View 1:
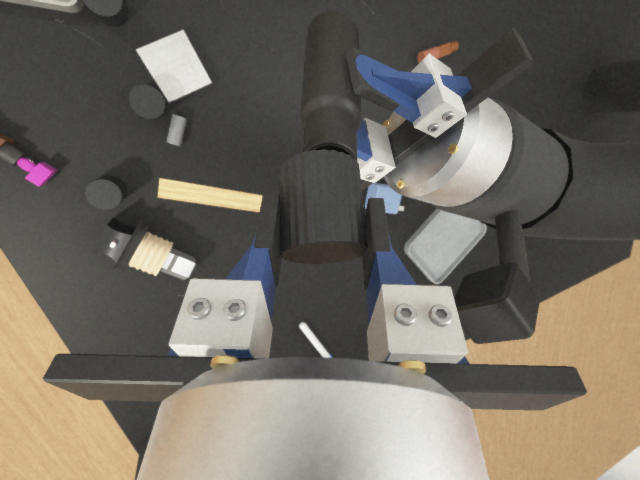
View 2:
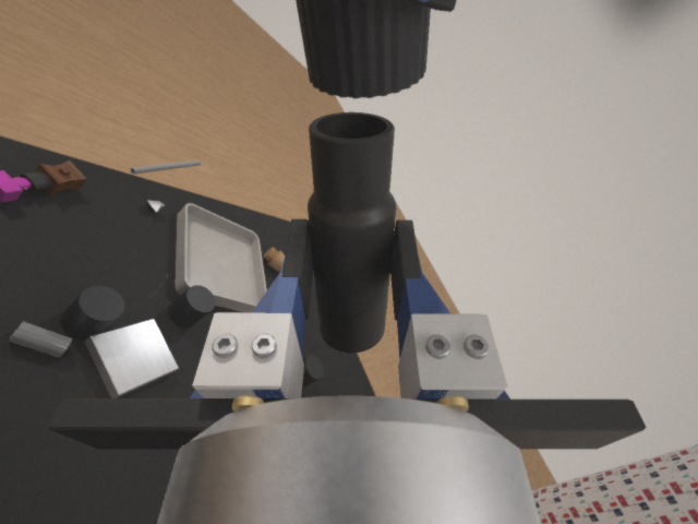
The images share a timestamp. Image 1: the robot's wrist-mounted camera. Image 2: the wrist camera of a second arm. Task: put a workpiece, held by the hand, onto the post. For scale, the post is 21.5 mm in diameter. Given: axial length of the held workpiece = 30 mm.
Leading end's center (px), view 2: (366, 71)

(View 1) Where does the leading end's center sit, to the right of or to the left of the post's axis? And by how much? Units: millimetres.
Left, 4 mm

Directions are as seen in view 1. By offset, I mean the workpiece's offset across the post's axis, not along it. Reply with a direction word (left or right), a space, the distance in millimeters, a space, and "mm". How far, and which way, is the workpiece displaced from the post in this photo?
left 4 mm
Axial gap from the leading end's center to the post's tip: 11 mm
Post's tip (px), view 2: (351, 125)
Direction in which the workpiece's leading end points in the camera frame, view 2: [0.07, 0.64, 0.76]
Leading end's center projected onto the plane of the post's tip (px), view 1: (320, 149)
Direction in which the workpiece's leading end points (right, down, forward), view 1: [-0.07, -0.95, 0.30]
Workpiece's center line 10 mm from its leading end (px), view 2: (364, 23)

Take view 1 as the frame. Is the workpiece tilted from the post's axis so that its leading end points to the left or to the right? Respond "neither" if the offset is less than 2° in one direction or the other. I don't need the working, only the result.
Left
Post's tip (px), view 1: (329, 162)
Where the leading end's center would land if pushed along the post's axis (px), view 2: (365, 116)

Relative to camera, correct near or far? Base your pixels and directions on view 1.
Far

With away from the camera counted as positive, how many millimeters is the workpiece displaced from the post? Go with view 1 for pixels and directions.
-7 mm

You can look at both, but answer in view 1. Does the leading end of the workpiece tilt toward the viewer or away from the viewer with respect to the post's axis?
Toward
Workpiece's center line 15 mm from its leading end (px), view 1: (321, 211)
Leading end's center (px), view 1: (319, 172)
